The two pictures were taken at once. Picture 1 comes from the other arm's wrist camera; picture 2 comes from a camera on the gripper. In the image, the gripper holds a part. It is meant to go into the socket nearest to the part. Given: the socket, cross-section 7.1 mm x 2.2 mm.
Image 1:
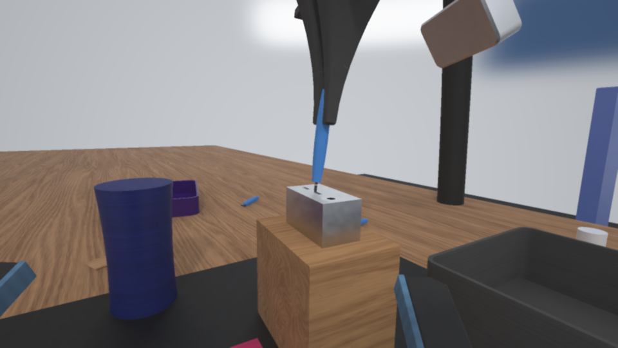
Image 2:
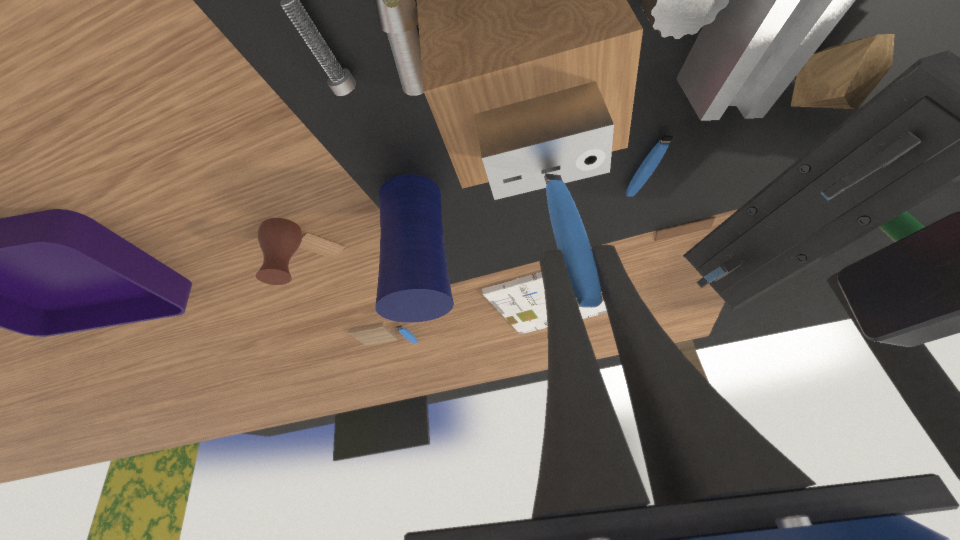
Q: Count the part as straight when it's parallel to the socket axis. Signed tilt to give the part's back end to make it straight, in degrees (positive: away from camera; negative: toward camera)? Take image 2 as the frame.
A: +6°

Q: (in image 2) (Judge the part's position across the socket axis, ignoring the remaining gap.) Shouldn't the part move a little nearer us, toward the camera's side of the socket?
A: Yes

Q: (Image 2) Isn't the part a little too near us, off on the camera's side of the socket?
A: No

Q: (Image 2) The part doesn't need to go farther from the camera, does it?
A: No, it doesn't.

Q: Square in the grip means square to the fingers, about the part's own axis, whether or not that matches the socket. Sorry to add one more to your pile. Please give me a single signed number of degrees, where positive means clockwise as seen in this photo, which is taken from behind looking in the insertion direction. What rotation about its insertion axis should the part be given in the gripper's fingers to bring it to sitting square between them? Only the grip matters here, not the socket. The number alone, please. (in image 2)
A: -17

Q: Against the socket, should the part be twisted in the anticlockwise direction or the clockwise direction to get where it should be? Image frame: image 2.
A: anticlockwise
